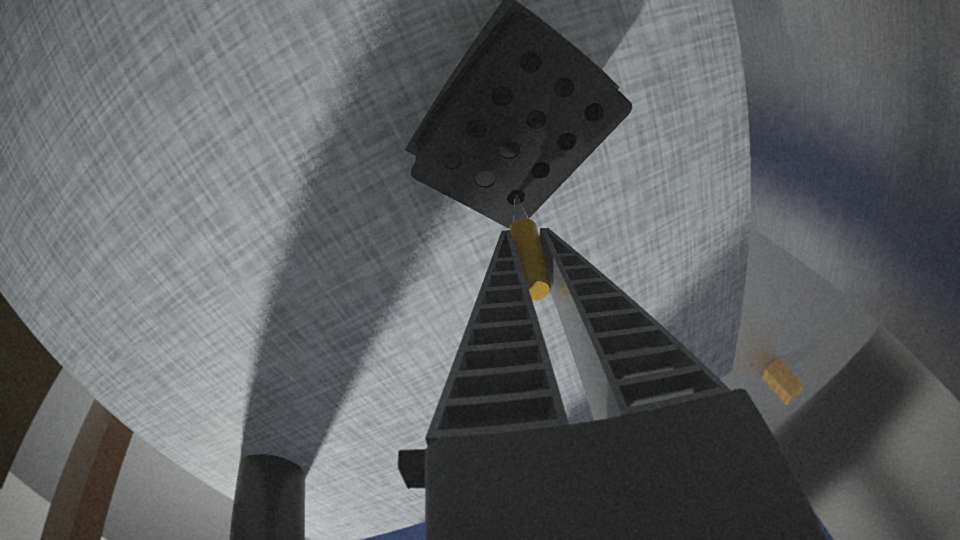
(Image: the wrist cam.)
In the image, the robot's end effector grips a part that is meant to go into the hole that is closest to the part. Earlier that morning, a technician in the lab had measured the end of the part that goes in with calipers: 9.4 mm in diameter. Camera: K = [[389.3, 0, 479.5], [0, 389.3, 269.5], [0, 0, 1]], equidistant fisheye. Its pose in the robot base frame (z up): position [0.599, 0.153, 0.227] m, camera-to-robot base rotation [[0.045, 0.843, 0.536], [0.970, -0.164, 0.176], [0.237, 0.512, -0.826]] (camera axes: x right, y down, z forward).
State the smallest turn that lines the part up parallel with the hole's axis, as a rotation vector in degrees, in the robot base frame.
[-2, 0, 1]
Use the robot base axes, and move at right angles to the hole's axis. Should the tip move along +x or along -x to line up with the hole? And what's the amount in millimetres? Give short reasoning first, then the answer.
Move right ≈ -0.2 mm, along [-0.25, 0.95, 0.21]
Move farther from the camera ≈ 1.1 mm, along [0.95, 0.28, -0.16]
x: -0.2 × -0.25 + 1.1 × 0.95 = 1.1 mm
Answer: +x, 1.1 mm
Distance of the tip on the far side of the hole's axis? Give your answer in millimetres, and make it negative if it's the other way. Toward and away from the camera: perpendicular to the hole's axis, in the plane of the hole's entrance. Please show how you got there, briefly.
Tip at (516, 196), hole at (516, 197)
Gap along the axis ≈ 0.2 mm
Pushed straight in, it lands at (516, 195)
Its miss has a component of 1.6 px closer to the camera
Scale that way ≈ 1.49 px/mm
Offset = 1.6 / 1.49 = 1.1 mm
Answer: -1.1
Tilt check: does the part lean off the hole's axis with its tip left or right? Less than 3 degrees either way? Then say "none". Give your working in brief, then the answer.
Tip at (516, 196)
50 mm back along its center line: (528, 258)
If it were straight, that would be at (533, 258)
The difference has a component of 4.1 px left
At about 2.23 px/mm, that's 4.1 / 2.23 = 1.8 mm
Its back end leans asin(1.8 / 50) = 2° that way, so its tip points right
Answer: none
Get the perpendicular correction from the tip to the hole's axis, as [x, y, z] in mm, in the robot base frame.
[1.0, 0.1, -0.2]
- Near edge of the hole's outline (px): (513, 190)
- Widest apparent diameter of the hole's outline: 19 px
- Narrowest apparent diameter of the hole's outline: 15 px
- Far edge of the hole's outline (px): (518, 204)
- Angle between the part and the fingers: 11 degrees
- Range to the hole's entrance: 21.4 cm
